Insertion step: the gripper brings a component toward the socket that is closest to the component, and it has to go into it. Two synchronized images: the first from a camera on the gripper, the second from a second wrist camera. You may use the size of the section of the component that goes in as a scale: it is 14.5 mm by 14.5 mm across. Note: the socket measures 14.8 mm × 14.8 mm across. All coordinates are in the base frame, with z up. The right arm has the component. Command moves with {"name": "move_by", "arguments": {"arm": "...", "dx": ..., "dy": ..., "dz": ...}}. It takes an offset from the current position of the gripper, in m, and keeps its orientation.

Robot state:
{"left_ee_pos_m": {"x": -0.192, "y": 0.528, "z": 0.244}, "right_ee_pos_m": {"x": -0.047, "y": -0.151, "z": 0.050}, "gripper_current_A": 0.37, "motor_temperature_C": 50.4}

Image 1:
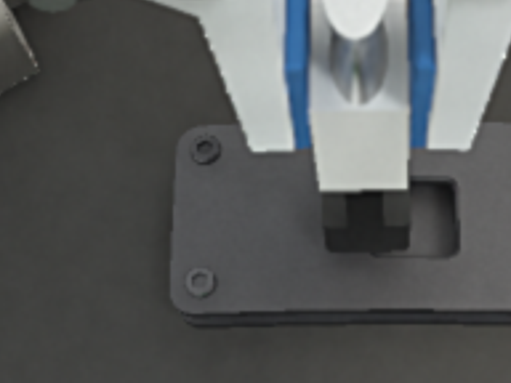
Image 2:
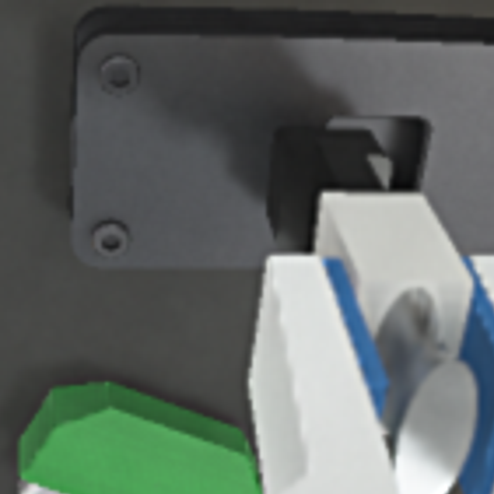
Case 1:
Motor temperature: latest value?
50.4 C

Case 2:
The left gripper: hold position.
{"name": "move_by", "arguments": {"arm": "left", "dx": 0.000, "dy": 0.000, "dz": 0.000}}
